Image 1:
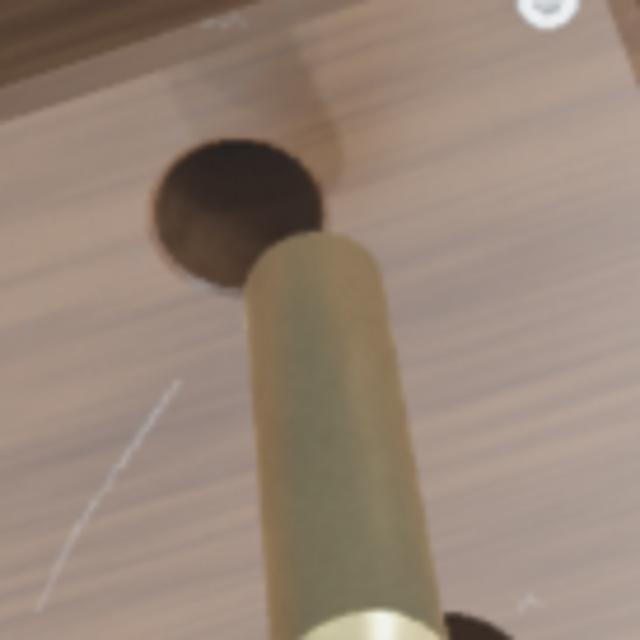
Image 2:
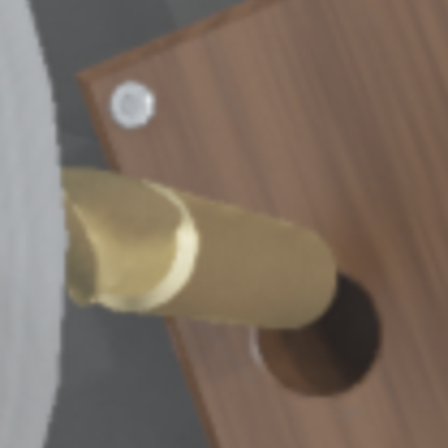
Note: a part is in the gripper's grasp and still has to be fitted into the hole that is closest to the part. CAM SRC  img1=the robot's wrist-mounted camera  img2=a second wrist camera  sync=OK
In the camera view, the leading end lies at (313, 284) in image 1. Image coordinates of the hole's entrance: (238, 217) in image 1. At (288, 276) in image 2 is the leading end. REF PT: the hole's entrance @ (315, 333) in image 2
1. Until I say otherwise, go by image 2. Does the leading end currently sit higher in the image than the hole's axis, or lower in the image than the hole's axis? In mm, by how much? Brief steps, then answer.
Leading end at (288, 276), hole at (315, 333)
Gap along the axis ≈ 8.1 mm
Pushed straight in, it lands at (317, 270)
Its miss has a component of 60.2 px toward the top of the picture
Scale that way ≈ 10.68 px/mm
Offset = 60.2 / 10.68 = 5.6 mm
So: Higher, 5.6 mm

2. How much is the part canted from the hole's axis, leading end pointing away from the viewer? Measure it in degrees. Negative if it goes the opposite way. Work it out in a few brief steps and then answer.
Leading end at (288, 276)
30 mm back along its center line: (166, 252)
If it were straight, that would be at (157, 304)
The difference has a component of 20.7 px toward the viewer
At about 12.34 px/mm, that's 20.7 / 12.34 = 1.7 mm
Its back end leans asin(1.7 / 30) = 3° that way, so its leading end points away from the viewer
So: 3

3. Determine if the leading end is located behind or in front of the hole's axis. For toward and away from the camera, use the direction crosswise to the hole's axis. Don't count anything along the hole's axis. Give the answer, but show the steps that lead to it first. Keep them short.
Image 2: leading end at (288, 276), hole at (315, 333)
Image 1: leading end at (313, 284), hole at (238, 217)
Let g be the gap along the axis, d the offset away from image 2's camera, and s the offset downward in image 2
s ≈ -5.6 mm
In image 2 it looks 0.9 mm out along the axis: 0.33 g + 0.94 d + 0.04 s = 0.9
In image 1 it looks 3.6 mm out along the axis: 0.52 g - 0.78 d + 0.34 s = 3.6
Solving: g = 8.1 mm, d = -1.7 mm
So: In front

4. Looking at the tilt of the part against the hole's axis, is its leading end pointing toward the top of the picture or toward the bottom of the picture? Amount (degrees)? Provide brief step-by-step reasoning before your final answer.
Leading end at (288, 276)
30 mm back along its center line: (166, 252)
If it were straight, that would be at (157, 304)
The difference has a component of 48.1 px toward the top of the picture
At about 13.18 px/mm, that's 48.1 / 13.18 = 3.6 mm
Its back end leans asin(3.6 / 30) = 7° that way, so its leading end points toward the bottom of the picture
So: Down, 7 degrees
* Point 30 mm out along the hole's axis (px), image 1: (190, 490)
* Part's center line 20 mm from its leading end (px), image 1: (337, 478)
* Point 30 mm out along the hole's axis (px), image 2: (195, 370)
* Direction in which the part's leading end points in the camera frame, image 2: [0.25, 0.14, 0.96]
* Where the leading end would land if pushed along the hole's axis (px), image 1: (320, 221)
